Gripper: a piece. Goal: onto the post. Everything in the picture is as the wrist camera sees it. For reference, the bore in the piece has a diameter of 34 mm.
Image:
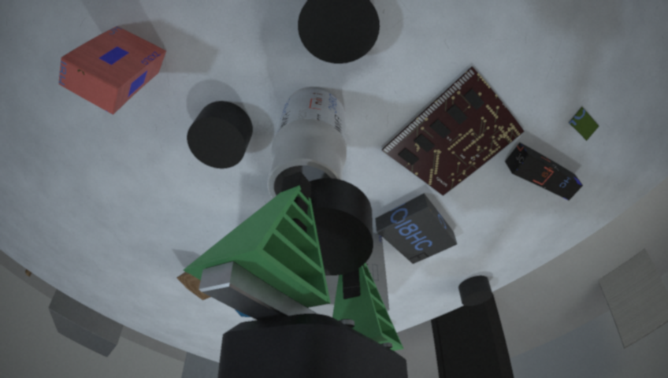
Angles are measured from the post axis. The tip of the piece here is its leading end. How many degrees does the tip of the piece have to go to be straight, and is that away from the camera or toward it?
8°, toward the camera

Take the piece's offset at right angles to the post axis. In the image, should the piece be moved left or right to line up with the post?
Left

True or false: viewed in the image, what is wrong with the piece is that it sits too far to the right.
True

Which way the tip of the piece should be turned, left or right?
It should be turned to the left.

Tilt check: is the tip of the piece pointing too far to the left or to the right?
right

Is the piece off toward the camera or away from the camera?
away from the camera
